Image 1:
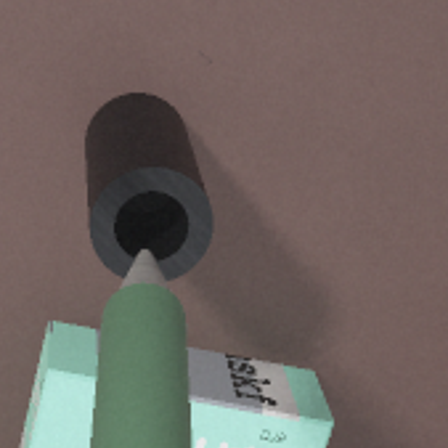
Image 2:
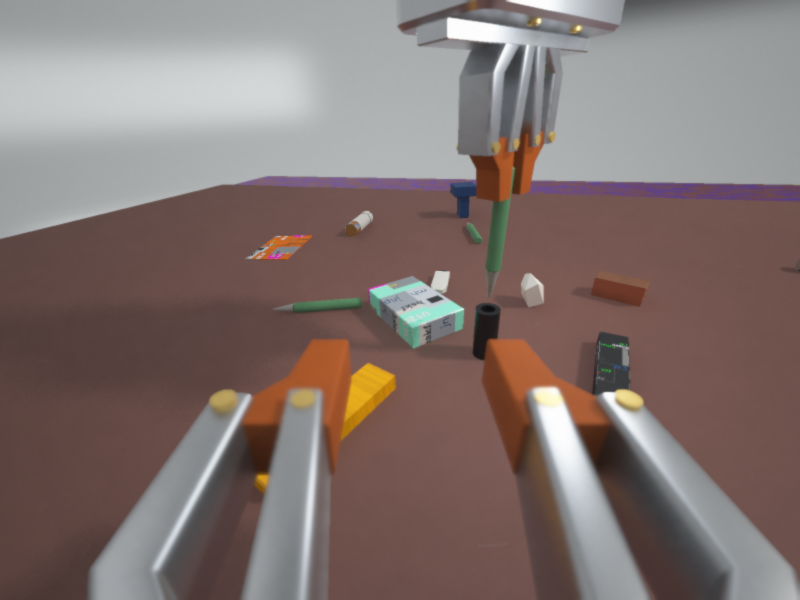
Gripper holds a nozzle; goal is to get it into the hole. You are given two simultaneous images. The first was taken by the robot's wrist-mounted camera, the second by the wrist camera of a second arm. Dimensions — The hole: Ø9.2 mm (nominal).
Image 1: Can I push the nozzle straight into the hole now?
No. Swing the nozzle's back end 3.9° right, pivoting on its tip. Shift the nozzle 1.3 mm right. Then guide it straight in.
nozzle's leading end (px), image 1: [145, 254]
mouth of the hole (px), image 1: [151, 226]
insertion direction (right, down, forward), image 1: [0.00, -0.45, 0.89]
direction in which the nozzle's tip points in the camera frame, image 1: [0.07, -0.45, 0.89]
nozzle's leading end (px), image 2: [489, 297]
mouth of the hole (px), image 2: [488, 308]
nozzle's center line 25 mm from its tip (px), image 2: [494, 258]
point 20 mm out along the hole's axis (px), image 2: [490, 279]
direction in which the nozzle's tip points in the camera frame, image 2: [0.01, 0.89, 0.46]
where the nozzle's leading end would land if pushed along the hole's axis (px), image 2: [488, 307]
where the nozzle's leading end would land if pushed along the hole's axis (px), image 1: [141, 232]
